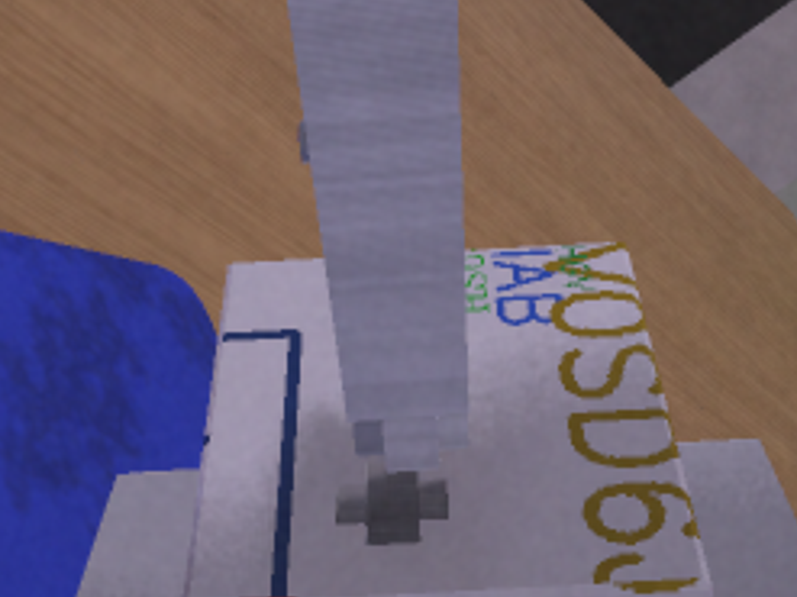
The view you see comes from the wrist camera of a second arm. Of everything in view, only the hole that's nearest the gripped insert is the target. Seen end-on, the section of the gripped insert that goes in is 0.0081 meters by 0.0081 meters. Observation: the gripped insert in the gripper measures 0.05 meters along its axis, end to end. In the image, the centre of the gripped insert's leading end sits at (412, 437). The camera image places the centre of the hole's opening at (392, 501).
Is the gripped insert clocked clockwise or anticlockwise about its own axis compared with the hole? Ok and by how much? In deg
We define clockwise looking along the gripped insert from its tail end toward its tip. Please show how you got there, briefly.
Across its tip, its midline runs from (359, 441) to (464, 433)
Matched to the hole, that would run from (359, 440) to (465, 433)
So it's rolled about 1° anticlockwise
So: 1° anticlockwise

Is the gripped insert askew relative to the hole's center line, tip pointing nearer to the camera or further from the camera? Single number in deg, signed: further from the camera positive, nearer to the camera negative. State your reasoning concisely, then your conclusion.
If it were straight, the gripped insert would be seen about 47° from end-on
It's seen about 54° from end-on
Its tail end leans 54 - 47 = 7° further from the camera, so its tip points nearer to the camera
So: -7
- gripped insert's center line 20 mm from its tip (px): (391, 193)
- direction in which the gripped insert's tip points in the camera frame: [0.07, 0.91, 0.40]
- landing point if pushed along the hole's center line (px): (416, 499)
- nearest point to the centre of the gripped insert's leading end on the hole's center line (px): (387, 439)
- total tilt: 7°
